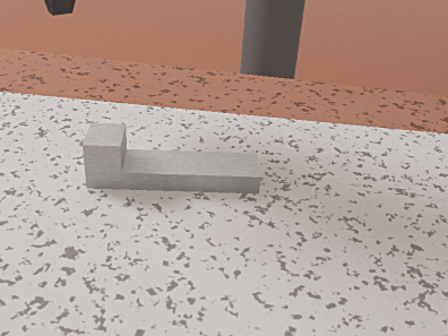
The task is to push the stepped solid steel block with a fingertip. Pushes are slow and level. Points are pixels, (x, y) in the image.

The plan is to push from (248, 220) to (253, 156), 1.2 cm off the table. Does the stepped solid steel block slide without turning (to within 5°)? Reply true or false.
false
